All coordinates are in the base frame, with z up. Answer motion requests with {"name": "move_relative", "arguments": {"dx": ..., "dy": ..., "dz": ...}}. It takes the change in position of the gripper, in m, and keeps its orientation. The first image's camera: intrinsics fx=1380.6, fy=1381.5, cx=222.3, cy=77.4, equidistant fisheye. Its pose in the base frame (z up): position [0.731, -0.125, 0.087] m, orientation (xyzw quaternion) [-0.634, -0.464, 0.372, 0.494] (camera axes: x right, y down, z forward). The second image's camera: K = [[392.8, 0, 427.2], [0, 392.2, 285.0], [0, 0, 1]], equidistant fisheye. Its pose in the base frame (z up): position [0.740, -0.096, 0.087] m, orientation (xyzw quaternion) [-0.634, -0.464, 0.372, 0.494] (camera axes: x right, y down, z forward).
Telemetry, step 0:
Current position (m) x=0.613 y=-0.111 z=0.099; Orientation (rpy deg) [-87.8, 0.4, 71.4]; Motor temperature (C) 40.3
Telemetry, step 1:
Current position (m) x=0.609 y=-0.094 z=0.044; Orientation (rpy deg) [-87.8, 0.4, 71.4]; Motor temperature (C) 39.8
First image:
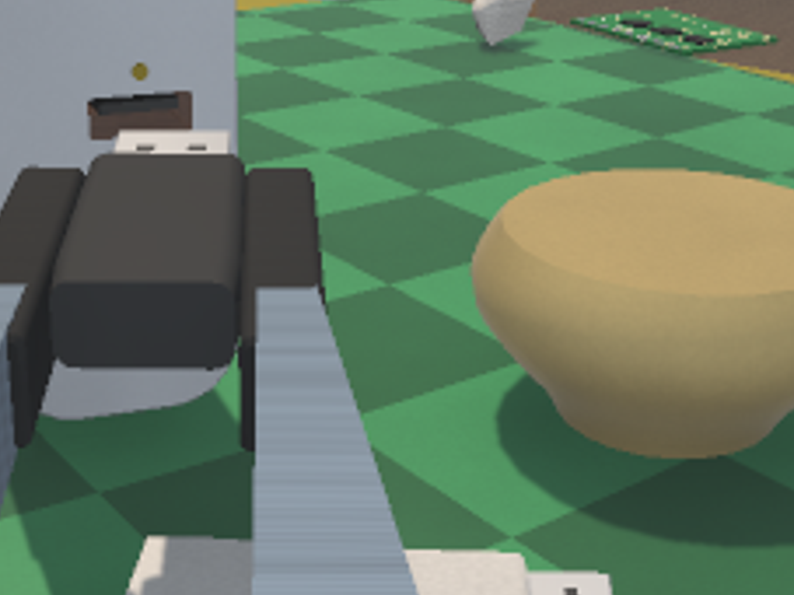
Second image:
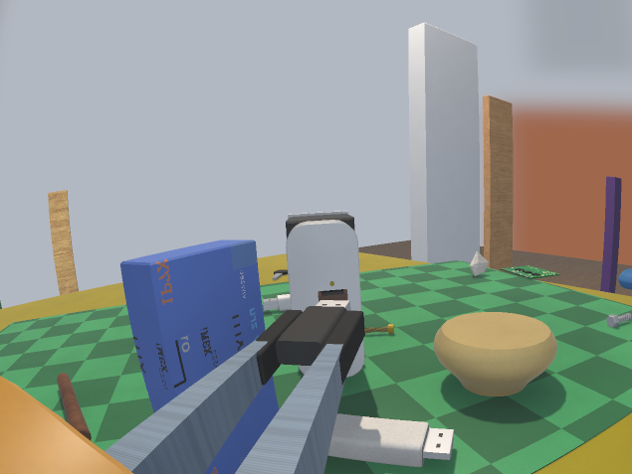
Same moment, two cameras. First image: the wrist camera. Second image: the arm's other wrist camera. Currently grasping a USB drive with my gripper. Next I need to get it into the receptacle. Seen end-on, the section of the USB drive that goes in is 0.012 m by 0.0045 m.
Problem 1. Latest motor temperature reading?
39.8 C

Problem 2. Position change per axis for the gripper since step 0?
x=-0.004 y=0.017 z=-0.055

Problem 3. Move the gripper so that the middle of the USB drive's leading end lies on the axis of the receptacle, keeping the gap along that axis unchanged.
{"name": "move_relative", "arguments": {"dx": 0.000, "dy": 0.000, "dz": 0.000}}

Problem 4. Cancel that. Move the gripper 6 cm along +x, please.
{"name": "move_relative", "arguments": {"dx": 0.060, "dy": 0.000, "dz": 0.000}}
